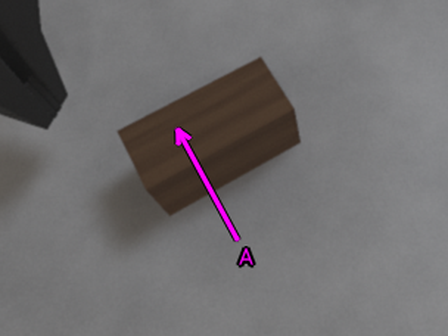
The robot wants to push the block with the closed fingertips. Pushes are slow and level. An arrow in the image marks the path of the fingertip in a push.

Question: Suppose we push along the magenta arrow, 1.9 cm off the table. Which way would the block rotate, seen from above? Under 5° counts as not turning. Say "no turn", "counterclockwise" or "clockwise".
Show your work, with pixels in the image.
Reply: The push goes from (236, 238) to (178, 130).
In the image, it goes mostly up.
The center of mass is at (214, 137). Projected to the push's height, it's at (212, 131).
The push's line passes left of the center of mass.
Pushing up, left of the center of mass, turns it clockwise.
Answer: clockwise
